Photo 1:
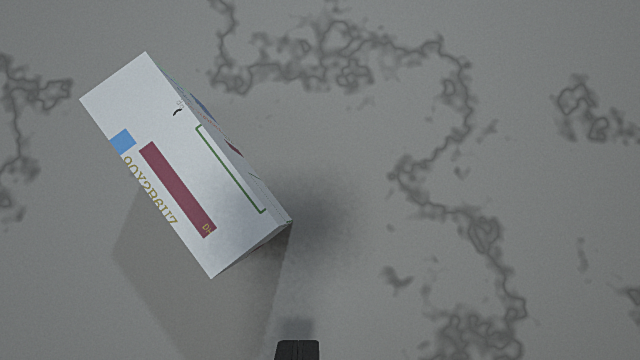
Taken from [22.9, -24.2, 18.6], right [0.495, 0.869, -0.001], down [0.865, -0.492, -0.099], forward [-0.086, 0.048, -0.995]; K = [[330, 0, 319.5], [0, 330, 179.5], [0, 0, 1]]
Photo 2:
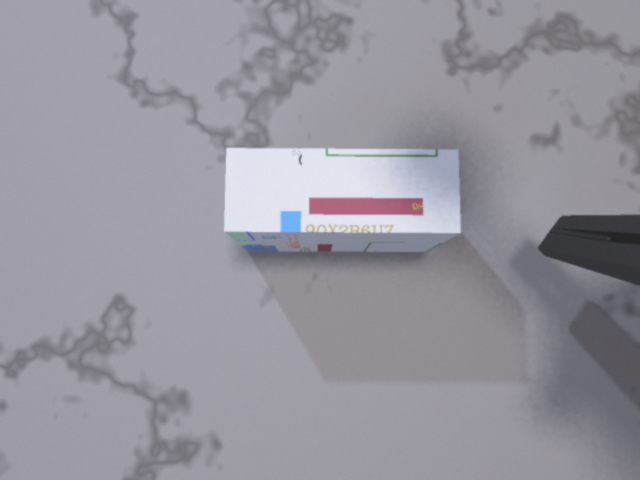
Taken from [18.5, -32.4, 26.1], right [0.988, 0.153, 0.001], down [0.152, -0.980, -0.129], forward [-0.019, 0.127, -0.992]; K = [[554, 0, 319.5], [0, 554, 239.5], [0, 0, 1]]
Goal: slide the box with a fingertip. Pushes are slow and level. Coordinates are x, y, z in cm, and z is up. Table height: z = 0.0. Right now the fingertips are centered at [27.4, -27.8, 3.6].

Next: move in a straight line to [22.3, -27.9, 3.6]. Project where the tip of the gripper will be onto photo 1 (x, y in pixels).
[241, 240]

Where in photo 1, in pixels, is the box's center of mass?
[206, 171]

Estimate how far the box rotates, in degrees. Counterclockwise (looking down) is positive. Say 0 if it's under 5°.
0

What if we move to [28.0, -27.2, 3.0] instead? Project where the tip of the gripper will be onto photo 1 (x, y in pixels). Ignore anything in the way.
[319, 343]
